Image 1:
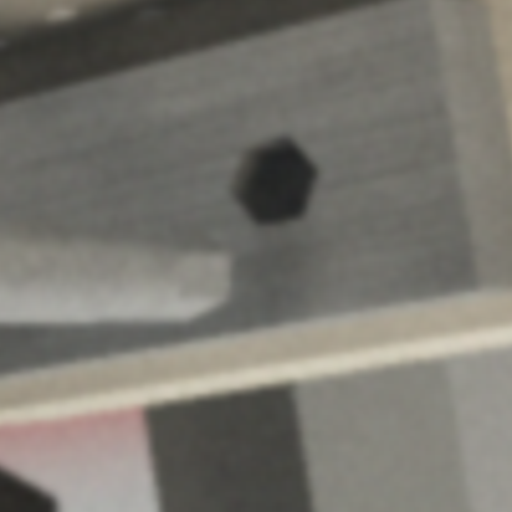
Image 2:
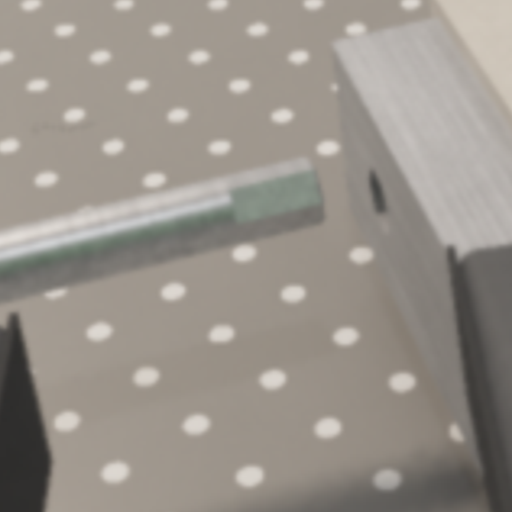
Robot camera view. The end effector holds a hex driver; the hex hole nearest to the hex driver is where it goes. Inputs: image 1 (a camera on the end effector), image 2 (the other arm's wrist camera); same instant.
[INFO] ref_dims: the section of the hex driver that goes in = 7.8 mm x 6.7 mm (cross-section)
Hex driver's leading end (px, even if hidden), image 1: (196, 273)
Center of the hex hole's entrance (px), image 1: (273, 181)
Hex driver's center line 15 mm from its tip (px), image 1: (109, 272)
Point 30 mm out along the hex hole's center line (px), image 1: (100, 168)
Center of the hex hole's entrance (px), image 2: (378, 200)
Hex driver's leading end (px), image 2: (317, 189)
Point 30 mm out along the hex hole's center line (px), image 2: (125, 264)
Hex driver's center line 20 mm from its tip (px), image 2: (140, 233)
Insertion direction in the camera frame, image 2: [0.95, -0.21, 0.23]
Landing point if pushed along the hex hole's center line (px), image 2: (386, 172)
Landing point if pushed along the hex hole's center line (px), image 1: (238, 273)
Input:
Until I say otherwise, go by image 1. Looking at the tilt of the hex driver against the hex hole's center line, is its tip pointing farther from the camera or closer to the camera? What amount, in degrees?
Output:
0.4° farther
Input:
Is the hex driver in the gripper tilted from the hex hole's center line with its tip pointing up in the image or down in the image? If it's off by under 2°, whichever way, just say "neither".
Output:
neither
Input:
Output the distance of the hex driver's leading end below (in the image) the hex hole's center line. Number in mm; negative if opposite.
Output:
8.2
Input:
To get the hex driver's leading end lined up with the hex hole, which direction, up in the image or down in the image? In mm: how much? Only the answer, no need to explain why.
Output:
8.2 mm up
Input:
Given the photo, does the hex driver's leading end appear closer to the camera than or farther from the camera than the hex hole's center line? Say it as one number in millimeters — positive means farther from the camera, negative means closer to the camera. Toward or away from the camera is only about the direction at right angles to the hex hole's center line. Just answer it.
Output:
2.8
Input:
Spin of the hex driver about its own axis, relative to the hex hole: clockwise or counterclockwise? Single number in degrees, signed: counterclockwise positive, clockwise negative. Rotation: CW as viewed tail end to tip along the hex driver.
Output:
14.3
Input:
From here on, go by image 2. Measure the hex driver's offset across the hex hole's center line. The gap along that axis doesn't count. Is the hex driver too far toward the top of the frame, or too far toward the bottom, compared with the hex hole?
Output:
Too far toward the top
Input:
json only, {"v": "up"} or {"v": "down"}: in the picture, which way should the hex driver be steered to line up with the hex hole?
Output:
{"v": "down"}
